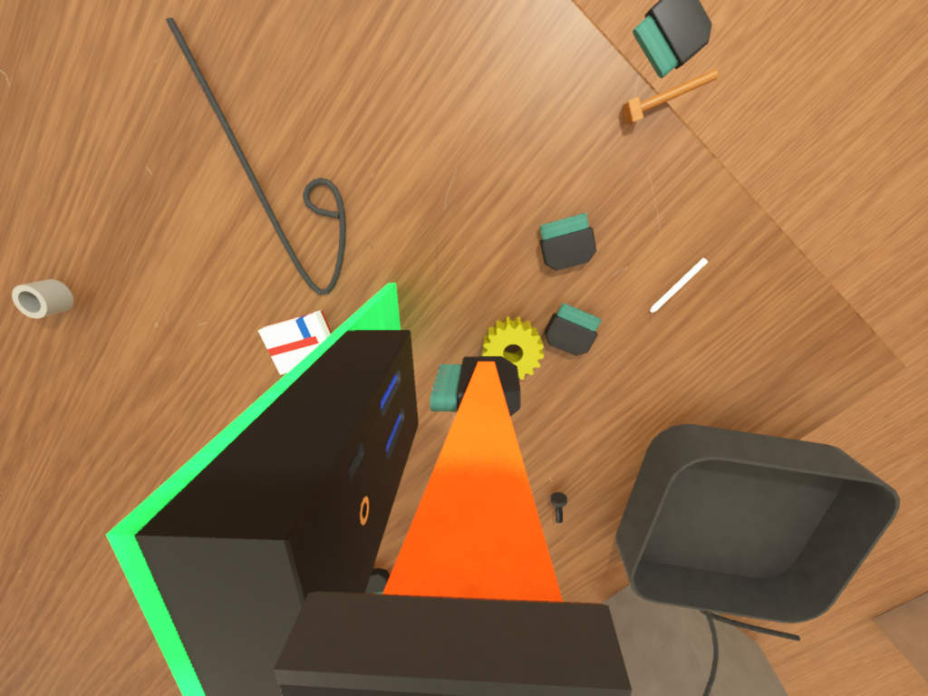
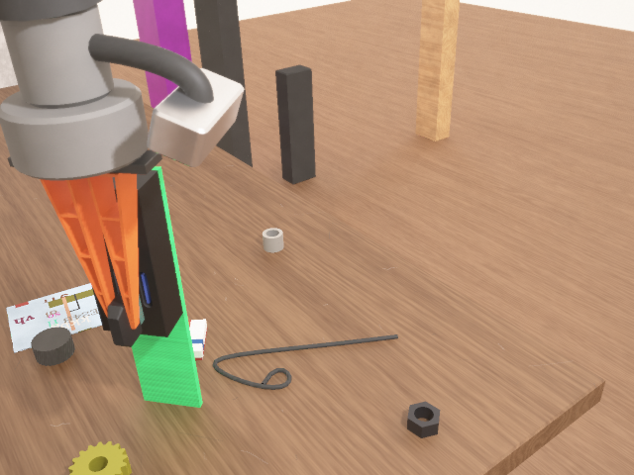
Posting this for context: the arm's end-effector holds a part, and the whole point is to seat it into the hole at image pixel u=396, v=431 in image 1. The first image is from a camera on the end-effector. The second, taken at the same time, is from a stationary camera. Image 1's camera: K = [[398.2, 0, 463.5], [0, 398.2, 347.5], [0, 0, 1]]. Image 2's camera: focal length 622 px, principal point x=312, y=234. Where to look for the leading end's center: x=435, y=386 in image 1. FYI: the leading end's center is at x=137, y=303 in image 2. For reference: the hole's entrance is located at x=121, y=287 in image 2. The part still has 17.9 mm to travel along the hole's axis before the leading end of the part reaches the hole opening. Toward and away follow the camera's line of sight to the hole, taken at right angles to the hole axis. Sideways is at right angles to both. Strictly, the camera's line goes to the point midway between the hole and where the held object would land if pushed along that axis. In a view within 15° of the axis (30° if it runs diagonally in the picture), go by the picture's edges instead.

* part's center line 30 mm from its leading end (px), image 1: x=514, y=386
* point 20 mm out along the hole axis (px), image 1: x=444, y=432
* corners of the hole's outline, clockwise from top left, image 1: x=403, y=404, x=404, y=418, x=387, y=463, x=385, y=447
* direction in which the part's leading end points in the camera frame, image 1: [-1.00, 0.00, 0.07]
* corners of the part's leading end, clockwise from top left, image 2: x=128, y=285, x=137, y=286, x=145, y=321, x=136, y=320
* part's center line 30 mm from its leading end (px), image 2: x=117, y=330
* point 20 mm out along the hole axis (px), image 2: x=108, y=304
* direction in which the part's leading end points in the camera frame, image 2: [0.20, -0.50, 0.84]
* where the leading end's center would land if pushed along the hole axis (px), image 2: x=147, y=289
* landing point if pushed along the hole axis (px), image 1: x=390, y=386

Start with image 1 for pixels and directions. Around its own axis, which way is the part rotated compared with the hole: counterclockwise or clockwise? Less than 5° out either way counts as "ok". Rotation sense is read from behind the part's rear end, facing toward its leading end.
ok

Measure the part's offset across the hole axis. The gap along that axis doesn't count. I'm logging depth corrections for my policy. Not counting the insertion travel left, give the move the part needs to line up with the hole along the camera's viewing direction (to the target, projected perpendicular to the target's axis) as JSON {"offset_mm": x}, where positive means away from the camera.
{"offset_mm": 11.9}

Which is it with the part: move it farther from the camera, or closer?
Move it farther from the camera, 11.9 mm.

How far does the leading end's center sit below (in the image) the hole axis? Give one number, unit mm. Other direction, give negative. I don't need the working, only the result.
-18.0

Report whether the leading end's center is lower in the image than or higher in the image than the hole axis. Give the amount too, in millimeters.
higher, 18.0 mm

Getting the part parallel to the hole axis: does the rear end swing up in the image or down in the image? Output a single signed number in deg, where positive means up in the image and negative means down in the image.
0.0
